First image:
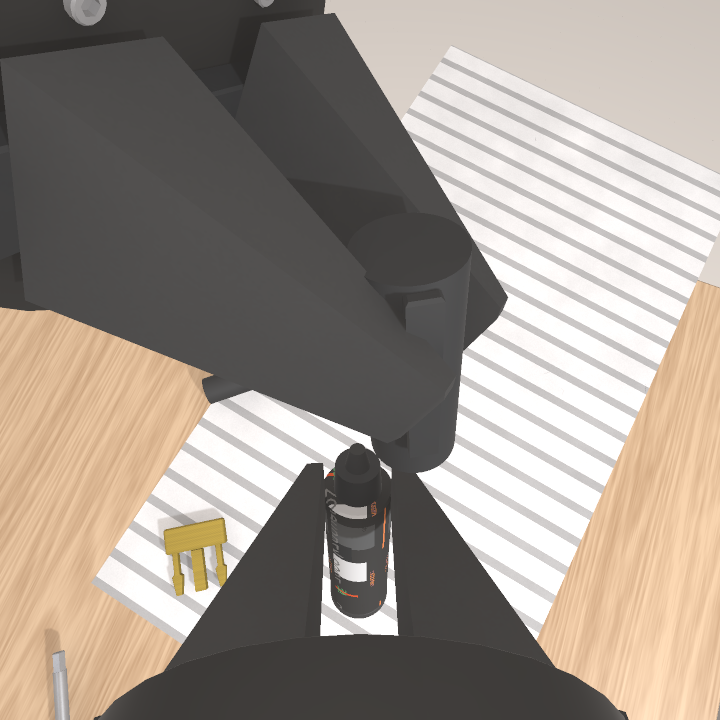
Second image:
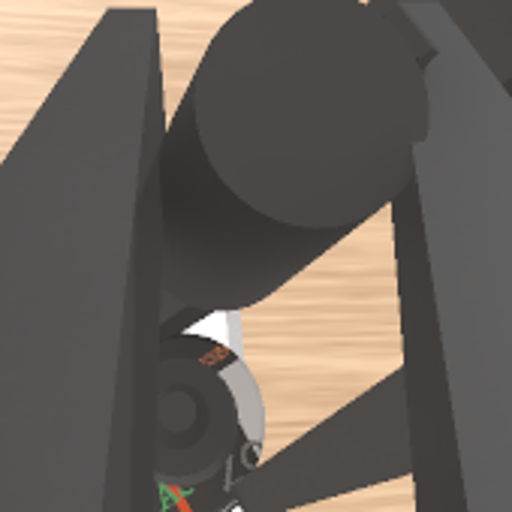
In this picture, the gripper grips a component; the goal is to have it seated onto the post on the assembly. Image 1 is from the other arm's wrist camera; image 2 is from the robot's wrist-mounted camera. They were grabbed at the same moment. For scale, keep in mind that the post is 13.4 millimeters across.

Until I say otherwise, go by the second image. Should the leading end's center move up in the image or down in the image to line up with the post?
down
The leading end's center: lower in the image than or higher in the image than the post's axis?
higher
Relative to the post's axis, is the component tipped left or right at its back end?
right
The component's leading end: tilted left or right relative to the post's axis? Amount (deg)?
left, 9 deg
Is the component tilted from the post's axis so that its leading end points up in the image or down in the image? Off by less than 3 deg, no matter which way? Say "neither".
neither
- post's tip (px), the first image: (357, 449)
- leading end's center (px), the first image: (412, 436)
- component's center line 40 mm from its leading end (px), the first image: (409, 291)
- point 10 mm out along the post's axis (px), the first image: (357, 422)
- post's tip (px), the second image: (177, 411)
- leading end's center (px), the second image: (219, 219)
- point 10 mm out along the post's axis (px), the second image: (174, 403)
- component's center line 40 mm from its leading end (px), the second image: (292, 128)
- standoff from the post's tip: 19 mm
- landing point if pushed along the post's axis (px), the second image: (220, 250)
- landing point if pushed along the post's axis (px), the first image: (407, 489)
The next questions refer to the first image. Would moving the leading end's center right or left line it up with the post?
left
